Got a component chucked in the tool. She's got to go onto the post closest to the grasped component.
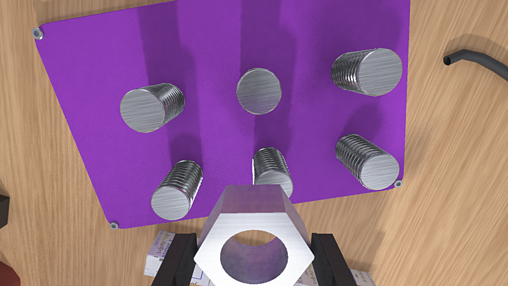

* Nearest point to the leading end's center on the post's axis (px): [280, 225]
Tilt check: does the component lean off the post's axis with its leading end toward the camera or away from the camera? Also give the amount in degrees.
Toward, 1°
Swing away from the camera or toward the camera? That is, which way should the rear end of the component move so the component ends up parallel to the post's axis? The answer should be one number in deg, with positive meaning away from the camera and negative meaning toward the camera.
-1
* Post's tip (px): [273, 188]
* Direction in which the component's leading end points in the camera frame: [0.00, -0.31, 0.95]
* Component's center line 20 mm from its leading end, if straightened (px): [255, 257]
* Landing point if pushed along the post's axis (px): [252, 186]
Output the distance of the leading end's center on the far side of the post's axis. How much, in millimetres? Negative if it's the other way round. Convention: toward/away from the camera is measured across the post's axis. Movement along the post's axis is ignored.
-2.7
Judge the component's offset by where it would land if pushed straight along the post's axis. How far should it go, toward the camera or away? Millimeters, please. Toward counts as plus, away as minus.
-2.7 mm
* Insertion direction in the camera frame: [-0.02, -0.30, 0.95]
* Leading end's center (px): [254, 222]
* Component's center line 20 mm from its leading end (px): [254, 257]
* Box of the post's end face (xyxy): [255, 171, 292, 205]
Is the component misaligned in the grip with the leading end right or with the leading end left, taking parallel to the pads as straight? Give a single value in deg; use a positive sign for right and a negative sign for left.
0
